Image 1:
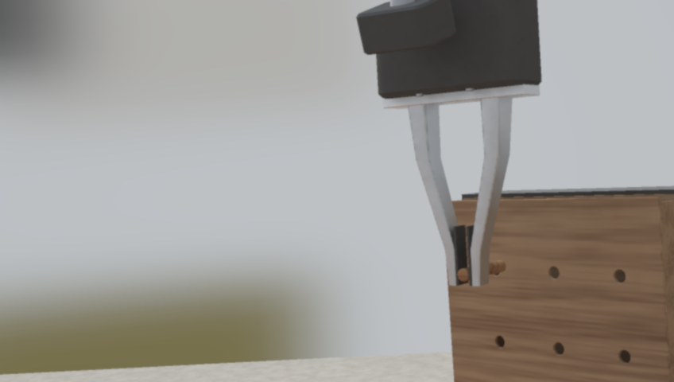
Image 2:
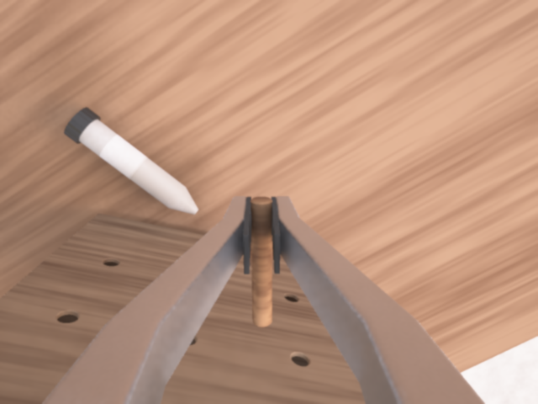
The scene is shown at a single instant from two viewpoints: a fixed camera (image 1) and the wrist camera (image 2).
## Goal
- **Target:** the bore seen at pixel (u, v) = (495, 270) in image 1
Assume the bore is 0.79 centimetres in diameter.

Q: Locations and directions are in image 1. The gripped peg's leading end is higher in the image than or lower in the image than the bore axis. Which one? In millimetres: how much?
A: Higher, 1.9 mm

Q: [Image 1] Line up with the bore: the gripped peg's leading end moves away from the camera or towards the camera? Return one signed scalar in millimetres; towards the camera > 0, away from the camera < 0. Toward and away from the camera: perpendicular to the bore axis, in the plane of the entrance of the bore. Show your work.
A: Image 1: leading end at (501, 265), bore at (495, 270)
Image 2: leading end at (262, 321), bore at (300, 358)
Let g be the gap along the axis, d the offset away from image 1's camera, and s the offset downward in image 1
s ≈ -1.9 mm
In image 1 it looks -4.2 mm out along the axis: 0.66 g + 0.75 d = -4.2
In image 2 it looks -17.9 mm across the axis (right is positive): 0.89 d - 0.45 s = -17.9
Solving: g = 17.6 mm, d = -21.1 mm
So: -21.1

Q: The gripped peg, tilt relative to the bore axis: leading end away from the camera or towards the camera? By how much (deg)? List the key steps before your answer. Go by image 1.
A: If it were straight, the gripped peg would be seen about 41° from end-on
It's seen about 28° from end-on
Its rear end leans 41 - 28 = 13° towards the camera, so its leading end points away from the camera
So: Away, 13 degrees

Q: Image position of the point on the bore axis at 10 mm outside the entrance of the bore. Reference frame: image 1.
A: (485, 271)

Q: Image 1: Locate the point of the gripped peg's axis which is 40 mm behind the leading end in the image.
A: (470, 273)

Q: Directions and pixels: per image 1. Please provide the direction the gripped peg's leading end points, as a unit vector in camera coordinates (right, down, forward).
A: [0.58, -0.04, 0.81]

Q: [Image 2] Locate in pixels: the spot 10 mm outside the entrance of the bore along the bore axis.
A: (306, 338)

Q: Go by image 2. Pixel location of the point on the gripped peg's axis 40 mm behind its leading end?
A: (261, 225)

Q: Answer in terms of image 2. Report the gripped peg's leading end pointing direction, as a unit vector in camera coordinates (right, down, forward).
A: [0.00, 0.95, 0.30]

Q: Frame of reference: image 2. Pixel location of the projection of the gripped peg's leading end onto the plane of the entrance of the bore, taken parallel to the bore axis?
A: (252, 359)

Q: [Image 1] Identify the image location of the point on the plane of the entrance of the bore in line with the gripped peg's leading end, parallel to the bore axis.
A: (518, 262)

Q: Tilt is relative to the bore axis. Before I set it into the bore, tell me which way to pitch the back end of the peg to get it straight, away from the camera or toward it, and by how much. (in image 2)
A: Away from the camera by 4°

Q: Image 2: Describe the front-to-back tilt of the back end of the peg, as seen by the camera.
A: Leaning toward the camera

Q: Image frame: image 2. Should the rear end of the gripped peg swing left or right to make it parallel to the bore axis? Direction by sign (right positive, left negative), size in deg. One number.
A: +13
